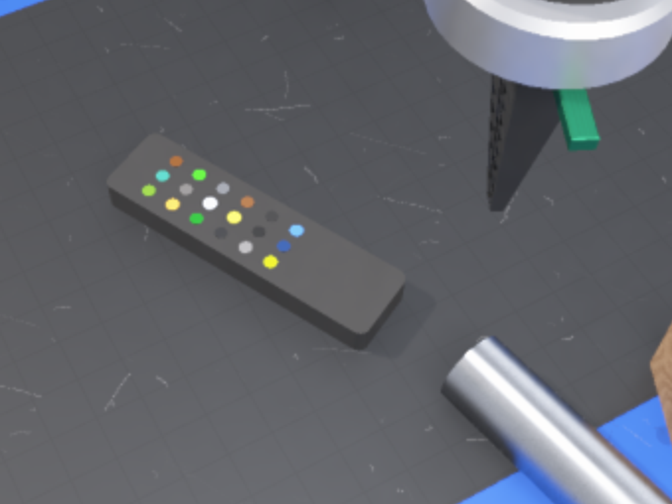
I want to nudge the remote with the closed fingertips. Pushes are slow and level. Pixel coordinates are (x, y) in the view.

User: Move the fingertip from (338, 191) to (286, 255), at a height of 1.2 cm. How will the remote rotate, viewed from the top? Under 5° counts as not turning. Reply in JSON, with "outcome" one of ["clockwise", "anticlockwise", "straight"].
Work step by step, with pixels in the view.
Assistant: In the view, it goes mostly down.
The center of mass is at (252, 237).
The push's line passes right of the center of mass.
Pushing down, right of the center of mass, turns it clockwise.
Answer: {"outcome": "clockwise"}
